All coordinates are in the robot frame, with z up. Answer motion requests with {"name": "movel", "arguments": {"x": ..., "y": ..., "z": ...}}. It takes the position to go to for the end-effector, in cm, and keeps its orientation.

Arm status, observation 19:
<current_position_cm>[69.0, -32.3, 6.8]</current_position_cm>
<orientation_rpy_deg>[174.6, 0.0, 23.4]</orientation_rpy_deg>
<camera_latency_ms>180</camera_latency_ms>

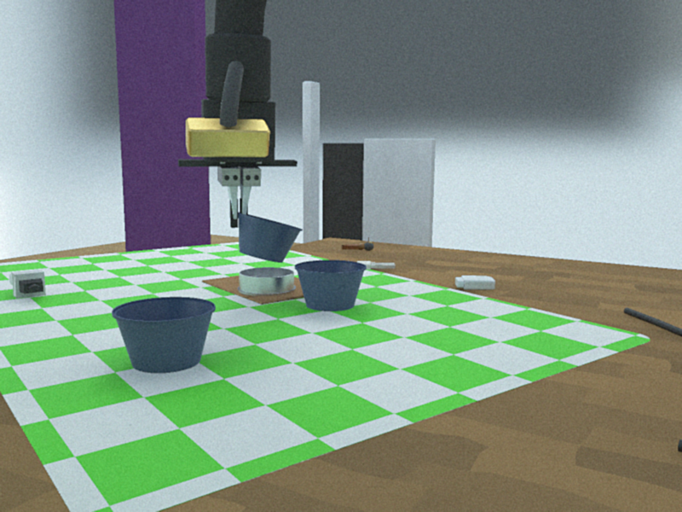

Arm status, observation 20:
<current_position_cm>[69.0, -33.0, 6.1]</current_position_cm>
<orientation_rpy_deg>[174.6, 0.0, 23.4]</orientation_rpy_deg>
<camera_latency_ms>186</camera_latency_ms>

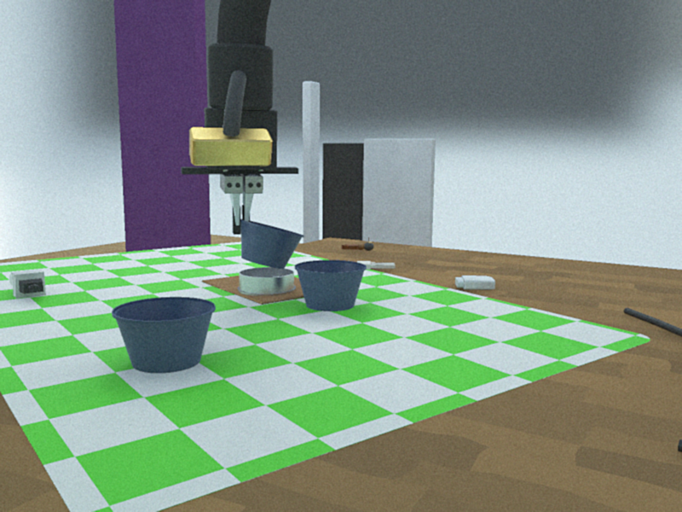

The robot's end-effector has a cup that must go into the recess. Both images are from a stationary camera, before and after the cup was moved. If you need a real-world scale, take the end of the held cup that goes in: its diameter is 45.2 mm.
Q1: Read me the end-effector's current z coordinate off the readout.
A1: 6.1

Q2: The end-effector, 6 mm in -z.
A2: {"name": "movel", "arguments": {"x": 69.0, "y": -33.0, "z": 5.5}}
